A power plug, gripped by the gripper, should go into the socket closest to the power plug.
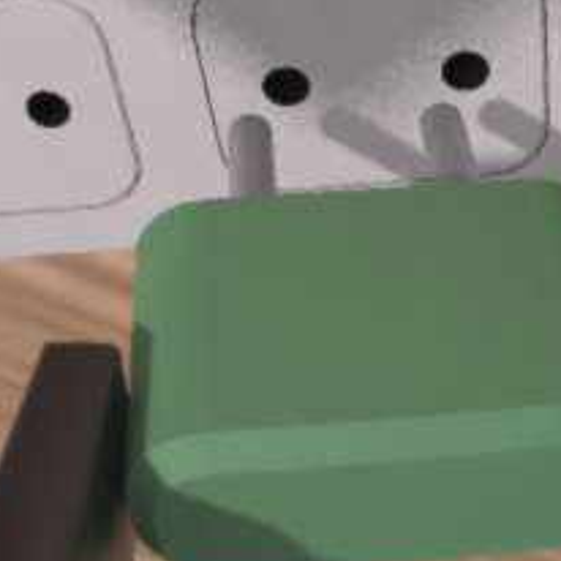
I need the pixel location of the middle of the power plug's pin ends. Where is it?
(345, 123)
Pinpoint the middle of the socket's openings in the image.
(375, 78)
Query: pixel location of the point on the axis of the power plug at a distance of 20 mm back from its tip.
(366, 257)
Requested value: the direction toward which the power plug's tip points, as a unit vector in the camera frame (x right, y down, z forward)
[-0.11, -0.62, 0.78]
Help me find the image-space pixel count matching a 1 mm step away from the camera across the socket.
7.8
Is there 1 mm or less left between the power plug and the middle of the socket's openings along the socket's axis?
No
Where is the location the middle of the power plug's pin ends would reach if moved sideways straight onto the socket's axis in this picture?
(375, 128)
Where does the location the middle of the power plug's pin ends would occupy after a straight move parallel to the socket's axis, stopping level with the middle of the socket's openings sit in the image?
(347, 73)
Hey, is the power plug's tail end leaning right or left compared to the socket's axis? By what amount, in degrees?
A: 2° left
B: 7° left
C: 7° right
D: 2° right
C
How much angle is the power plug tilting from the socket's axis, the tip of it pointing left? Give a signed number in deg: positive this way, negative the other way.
+7
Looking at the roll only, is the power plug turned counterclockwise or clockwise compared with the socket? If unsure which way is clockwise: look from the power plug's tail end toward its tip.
Clockwise
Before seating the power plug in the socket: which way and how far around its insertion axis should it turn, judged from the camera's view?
counterclockwise 7°
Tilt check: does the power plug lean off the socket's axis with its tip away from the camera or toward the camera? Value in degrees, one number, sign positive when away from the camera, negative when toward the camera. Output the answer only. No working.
+1
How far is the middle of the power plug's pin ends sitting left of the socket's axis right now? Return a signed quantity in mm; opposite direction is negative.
+3.0
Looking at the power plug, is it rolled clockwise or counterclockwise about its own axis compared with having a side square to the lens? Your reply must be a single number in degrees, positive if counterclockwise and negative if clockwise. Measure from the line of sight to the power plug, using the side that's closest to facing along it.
-7
